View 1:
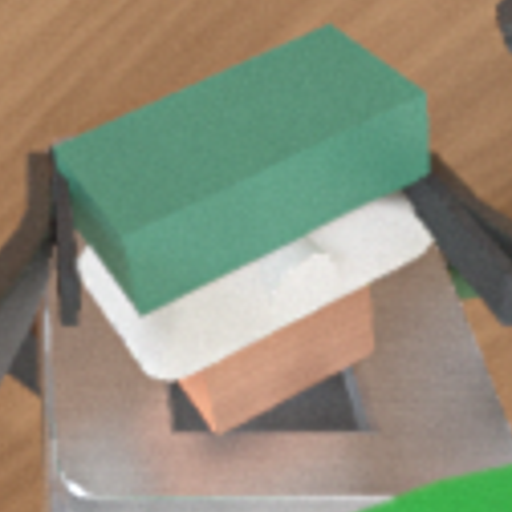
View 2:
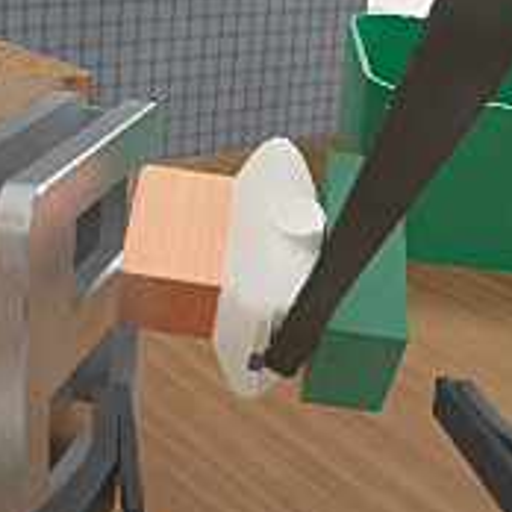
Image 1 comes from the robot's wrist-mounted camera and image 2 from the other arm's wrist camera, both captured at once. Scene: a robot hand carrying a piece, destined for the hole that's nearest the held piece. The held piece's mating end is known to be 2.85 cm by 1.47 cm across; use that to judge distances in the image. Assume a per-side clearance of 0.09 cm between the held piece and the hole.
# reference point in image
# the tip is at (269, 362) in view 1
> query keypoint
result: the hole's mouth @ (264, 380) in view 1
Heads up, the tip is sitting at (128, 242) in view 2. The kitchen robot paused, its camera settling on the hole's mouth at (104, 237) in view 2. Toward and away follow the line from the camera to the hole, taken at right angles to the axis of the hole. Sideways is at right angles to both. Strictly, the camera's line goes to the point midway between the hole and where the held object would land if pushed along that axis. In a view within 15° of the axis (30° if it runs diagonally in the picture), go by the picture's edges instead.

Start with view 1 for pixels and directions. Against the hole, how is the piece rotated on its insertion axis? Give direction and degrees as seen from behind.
Anticlockwise 23°

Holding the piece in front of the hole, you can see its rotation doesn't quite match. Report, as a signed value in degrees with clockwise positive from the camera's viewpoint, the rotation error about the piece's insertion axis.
-23 degrees

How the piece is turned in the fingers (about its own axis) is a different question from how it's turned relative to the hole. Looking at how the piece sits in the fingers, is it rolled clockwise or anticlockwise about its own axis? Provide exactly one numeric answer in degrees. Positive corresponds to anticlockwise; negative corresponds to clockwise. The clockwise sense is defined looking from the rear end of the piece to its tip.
23

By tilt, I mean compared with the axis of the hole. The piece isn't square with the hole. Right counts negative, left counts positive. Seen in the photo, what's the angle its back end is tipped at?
13°
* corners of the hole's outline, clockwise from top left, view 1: (164, 338), (345, 338), (372, 427), (176, 427)
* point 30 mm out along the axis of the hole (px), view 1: (291, 256)
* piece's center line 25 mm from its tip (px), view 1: (254, 251)
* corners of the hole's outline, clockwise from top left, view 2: (77, 222), (132, 174), (128, 250), (74, 308)
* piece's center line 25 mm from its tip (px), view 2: (260, 262)
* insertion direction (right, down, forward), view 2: [-0.93, -0.16, 0.33]
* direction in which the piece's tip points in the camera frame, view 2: [-0.98, -0.15, 0.11]
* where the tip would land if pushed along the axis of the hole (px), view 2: (104, 238)
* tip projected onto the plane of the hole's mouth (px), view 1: (265, 380)
